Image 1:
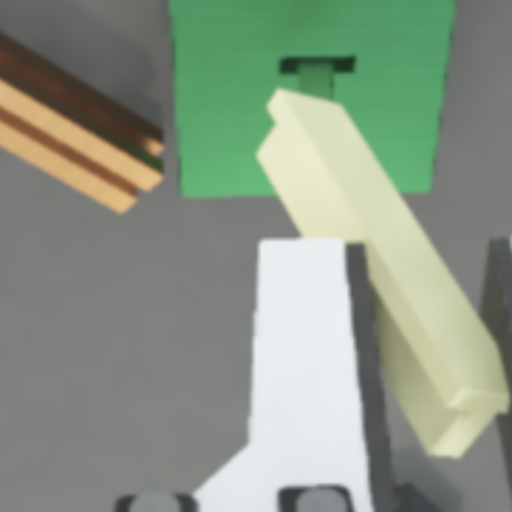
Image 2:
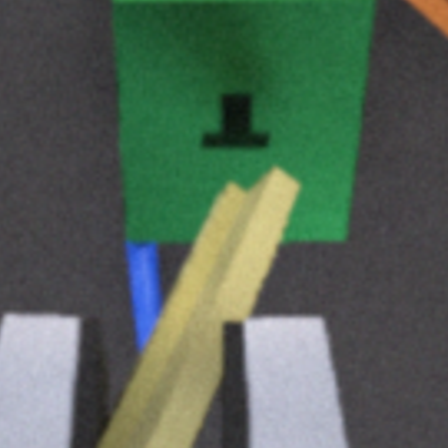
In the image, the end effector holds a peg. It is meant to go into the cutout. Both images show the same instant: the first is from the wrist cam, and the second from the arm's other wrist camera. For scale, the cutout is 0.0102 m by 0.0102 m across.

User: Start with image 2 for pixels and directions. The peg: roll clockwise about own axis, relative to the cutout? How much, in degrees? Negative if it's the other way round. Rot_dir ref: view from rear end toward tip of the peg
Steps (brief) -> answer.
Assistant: Across its tip, its midline runs from (243, 173) to (293, 209)
Matched to the cutout, that would run from (238, 184) to (299, 198)
So it's rolled about 32° clockwise
=> 32

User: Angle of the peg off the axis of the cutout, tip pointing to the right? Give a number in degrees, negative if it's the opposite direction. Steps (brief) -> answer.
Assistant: Tip at (268, 191)
30 mm back along its center line: (197, 352)
If it were straight, that would be at (283, 359)
The difference has a component of 85.4 px to the left
At about 8.45 px/mm, that's 85.4 / 8.45 = 10.1 mm
Its rear end leans asin(10.1 / 30) = 20° that way, so its tip points to the right
=> 20

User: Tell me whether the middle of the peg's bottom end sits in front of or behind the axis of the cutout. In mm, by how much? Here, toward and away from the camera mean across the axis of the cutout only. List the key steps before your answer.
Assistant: Image 2: tip at (268, 191), cutout at (236, 121)
Image 1: tip at (288, 125), cutout at (315, 86)
Let g be the gap along the axis, d the offset away from image 2's camera, and s the offset to the right in image 2
s ≈ 3.9 mm
In image 2 it looks 10.2 mm out along the axis: 0.61 g + 0.79 d - 0.02 s = 10.2
In image 1 it looks 4.6 mm out along the axis: 0.67 g - 0.75 d - 0.01 s = 4.6
Solving: g = 11.5 mm, d = 4.1 mm
=> 4.1 mm behind

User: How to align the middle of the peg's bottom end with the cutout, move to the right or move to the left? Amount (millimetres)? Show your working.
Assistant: Tip at (268, 191), cutout at (236, 121)
Gap along the axis ≈ 11.6 mm
Pushed straight in, it lands at (264, 140)
Its miss has a component of 26.3 px to the right
Scale that way ≈ 6.69 px/mm
Offset = 26.3 / 6.69 = 3.9 mm
=> 3.9 mm left
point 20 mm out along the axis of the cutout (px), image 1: (324, 192)
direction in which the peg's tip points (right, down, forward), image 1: [-0.34, -0.70, 0.63]
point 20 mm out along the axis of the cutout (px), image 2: (241, 213)
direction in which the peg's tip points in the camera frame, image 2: [0.34, -0.48, 0.81]
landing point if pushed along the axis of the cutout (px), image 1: (284, 65)
